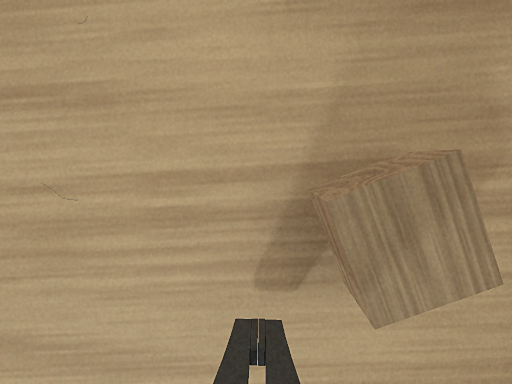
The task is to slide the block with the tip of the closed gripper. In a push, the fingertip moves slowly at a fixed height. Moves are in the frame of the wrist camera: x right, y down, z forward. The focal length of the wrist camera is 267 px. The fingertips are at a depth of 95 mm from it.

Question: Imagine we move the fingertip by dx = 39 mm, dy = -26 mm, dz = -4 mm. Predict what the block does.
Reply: It slides, and turns counterclockwise by about 25° (seen from above).
